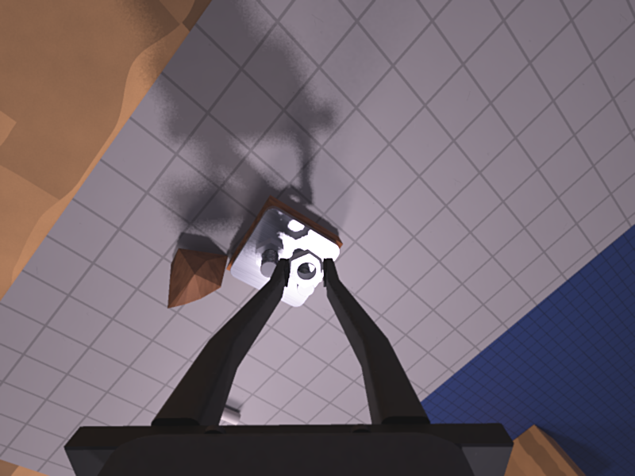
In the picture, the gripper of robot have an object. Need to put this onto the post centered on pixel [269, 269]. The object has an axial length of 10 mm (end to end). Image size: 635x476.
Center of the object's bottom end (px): (305, 264)
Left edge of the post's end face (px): (260, 270)
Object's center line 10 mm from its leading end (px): (306, 271)
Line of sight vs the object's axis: 22.9°
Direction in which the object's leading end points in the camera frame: [-0.11, -0.30, 0.95]
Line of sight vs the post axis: 26.6°
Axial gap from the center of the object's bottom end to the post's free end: 2 mm
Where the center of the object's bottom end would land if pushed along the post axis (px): (305, 263)
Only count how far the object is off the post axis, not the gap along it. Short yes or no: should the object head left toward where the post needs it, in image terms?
Yes
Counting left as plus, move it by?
23 mm
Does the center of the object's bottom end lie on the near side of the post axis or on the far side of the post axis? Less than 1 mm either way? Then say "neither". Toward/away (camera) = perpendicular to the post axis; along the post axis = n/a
Near side
